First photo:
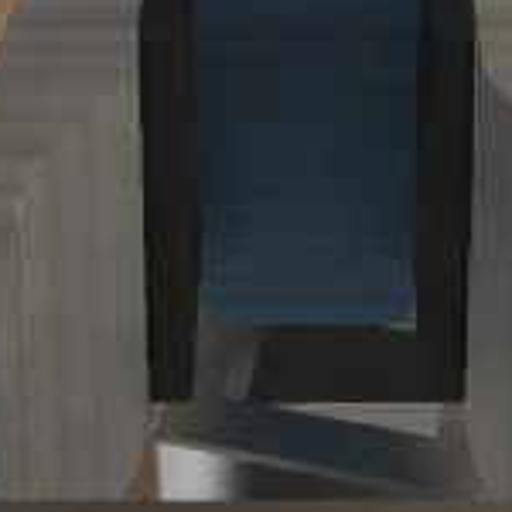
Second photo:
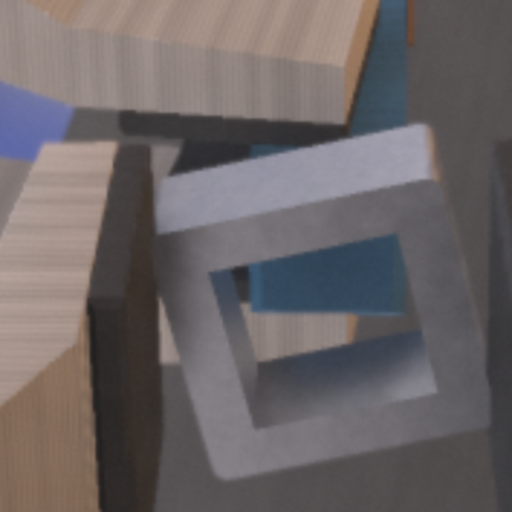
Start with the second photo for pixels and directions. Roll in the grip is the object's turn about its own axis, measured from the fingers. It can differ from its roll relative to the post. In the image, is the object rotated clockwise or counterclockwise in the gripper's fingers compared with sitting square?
counterclockwise

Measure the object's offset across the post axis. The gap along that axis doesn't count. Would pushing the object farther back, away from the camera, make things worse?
No

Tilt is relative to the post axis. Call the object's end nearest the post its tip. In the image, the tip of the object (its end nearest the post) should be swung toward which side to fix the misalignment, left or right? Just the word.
right

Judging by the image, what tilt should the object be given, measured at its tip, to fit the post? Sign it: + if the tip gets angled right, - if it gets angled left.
2.9°

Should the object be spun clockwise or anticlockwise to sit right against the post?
clockwise

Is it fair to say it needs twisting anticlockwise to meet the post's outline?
No
